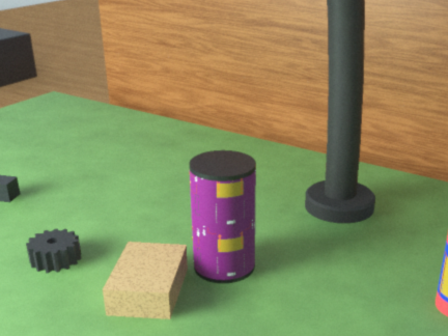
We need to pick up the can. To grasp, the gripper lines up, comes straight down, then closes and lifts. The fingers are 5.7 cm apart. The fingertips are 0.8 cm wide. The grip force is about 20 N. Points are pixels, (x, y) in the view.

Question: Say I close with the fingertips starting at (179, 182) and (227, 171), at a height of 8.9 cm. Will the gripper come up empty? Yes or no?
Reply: Yes
